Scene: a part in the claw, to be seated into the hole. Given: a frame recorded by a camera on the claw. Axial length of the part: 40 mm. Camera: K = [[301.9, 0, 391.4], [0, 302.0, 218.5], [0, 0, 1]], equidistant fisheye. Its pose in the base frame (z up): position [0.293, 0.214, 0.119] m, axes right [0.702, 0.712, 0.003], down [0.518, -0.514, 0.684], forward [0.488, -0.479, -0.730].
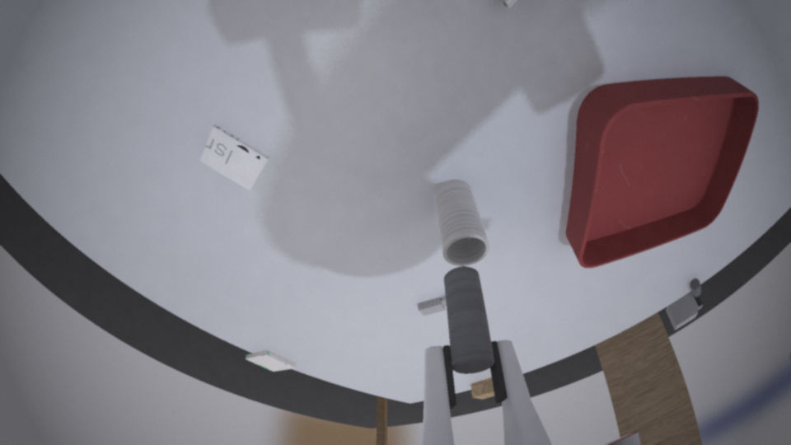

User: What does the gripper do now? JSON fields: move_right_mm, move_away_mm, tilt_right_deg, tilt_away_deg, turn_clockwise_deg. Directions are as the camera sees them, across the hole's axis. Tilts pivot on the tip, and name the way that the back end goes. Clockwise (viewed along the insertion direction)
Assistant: {"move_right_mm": 4.2, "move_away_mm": -3.6, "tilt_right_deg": 1, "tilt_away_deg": 2, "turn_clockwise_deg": 0}

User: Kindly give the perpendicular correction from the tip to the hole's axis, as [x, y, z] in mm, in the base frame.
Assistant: [-1.3, 5.3, 0.0]

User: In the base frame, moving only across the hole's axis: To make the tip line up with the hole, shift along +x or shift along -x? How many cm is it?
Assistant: 0.13 cm -x

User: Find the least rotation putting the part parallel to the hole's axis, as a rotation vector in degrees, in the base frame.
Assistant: [0, 2, 0]
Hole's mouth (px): [466, 251]
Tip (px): [461, 276]
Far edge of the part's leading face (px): [463, 284]
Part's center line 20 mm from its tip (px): [467, 318]
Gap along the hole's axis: 0.95 cm
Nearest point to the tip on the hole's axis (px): [470, 269]
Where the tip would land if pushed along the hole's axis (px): [457, 258]
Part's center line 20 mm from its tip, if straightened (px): [468, 319]
